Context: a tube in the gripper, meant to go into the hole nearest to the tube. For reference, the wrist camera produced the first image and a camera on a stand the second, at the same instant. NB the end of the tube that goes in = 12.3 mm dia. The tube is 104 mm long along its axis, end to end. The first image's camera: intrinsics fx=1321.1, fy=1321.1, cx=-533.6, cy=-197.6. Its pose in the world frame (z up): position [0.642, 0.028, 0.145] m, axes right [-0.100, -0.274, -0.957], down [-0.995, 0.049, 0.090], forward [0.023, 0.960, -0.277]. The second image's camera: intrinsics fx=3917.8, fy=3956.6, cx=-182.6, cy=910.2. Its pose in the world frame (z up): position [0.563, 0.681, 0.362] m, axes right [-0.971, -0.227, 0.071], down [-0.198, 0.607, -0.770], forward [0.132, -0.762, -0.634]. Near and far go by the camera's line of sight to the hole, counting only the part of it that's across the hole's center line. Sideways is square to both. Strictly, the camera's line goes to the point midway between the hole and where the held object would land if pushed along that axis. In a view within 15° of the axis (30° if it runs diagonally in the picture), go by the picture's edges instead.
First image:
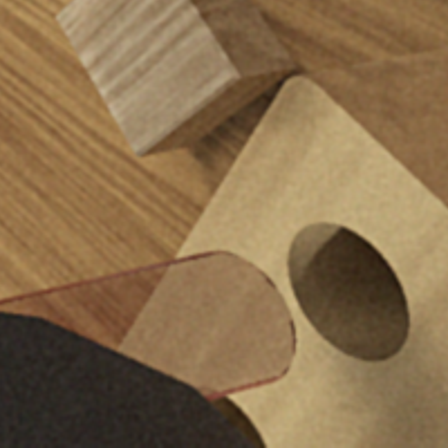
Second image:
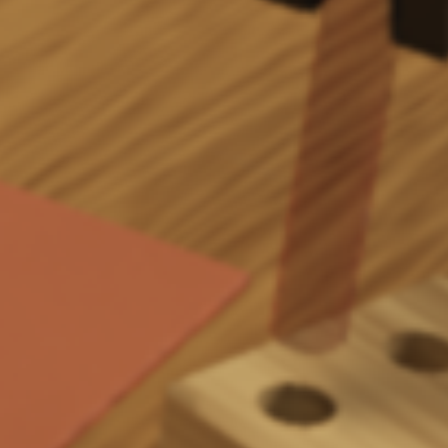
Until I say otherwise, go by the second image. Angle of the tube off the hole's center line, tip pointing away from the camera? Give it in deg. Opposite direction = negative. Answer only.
0.0
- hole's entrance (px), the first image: [345, 290]
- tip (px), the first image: [245, 314]
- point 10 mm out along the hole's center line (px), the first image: [266, 310]
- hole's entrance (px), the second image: [296, 404]
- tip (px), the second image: [307, 335]
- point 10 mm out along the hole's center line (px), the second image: [305, 350]
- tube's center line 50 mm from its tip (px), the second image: [357, 48]
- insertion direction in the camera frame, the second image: [-0.07, 0.77, 0.63]
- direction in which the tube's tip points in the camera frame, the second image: [-0.07, 0.77, 0.63]
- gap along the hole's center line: 12.7 mm
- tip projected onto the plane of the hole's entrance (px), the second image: [295, 404]
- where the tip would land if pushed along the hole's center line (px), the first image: [346, 289]
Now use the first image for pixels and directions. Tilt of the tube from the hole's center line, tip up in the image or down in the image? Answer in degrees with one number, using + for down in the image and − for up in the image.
0.0
